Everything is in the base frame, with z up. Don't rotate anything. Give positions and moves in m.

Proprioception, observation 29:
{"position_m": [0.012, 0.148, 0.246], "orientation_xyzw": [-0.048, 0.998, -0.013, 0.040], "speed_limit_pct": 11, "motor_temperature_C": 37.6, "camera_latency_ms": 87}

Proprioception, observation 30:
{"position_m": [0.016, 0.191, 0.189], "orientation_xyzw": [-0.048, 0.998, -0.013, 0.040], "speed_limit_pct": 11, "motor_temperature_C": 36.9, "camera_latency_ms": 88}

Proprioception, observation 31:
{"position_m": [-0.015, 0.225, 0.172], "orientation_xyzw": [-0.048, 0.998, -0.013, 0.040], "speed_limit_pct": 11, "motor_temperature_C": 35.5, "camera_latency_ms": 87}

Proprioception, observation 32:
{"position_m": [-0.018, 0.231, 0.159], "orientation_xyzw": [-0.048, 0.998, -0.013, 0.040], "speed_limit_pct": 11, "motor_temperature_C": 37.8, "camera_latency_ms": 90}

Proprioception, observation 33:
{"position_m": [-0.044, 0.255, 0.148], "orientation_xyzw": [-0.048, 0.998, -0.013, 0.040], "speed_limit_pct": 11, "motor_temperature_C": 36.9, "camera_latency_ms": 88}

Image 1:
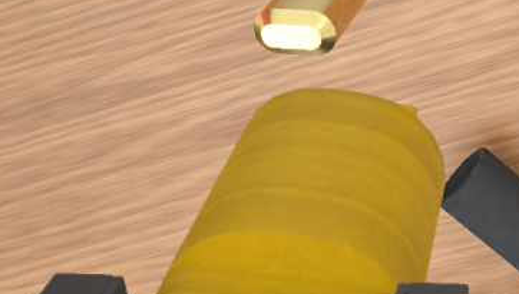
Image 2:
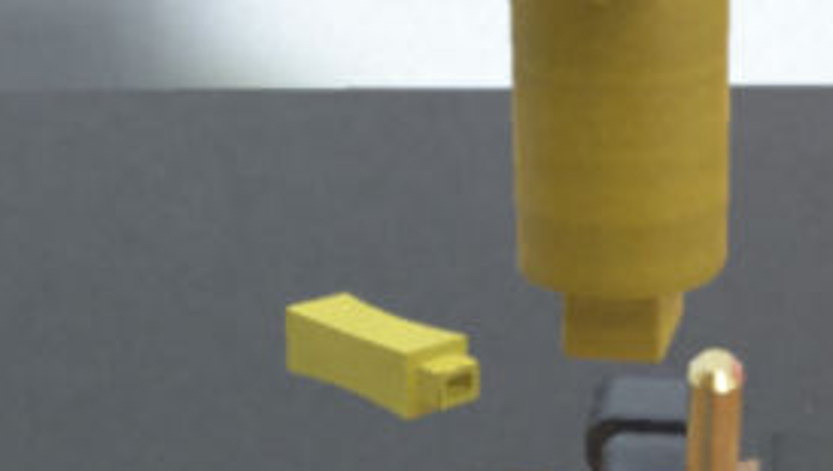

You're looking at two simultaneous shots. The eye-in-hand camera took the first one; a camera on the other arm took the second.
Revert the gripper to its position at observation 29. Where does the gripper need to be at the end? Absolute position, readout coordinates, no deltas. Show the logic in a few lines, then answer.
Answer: Now at [-0.044, 0.255, 0.148]
Move by [0.056, -0.107, 0.098]
x: -0.044 + 0.056 = 0.012
y: 0.255 - 0.107 = 0.148
z: 0.148 + 0.098 = 0.246
So: [0.012, 0.148, 0.246]
